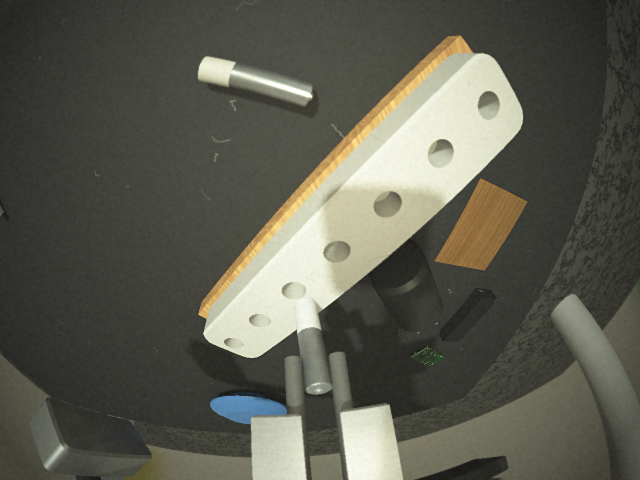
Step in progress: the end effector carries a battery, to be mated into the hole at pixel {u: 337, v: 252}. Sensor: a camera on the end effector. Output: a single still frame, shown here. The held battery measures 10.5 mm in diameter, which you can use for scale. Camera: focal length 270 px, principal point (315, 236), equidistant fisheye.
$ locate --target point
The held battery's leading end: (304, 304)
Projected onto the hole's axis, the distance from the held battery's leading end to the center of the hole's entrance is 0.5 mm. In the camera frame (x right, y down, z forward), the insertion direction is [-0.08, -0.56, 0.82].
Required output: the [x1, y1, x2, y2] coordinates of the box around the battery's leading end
[294, 297, 315, 311]

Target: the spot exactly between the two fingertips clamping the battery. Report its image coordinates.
(315, 358)

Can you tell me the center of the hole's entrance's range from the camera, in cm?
11.0 cm

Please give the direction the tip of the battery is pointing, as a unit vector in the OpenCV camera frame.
[-0.15, -0.55, 0.82]

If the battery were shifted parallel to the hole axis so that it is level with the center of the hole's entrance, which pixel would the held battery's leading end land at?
(304, 303)

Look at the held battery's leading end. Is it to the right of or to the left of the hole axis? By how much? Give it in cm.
1.70 cm left

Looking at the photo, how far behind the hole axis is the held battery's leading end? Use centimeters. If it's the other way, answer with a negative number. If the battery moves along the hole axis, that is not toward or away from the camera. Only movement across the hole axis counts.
2.87

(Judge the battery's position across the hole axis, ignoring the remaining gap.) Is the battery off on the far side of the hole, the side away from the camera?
Yes

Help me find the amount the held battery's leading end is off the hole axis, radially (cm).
3.34
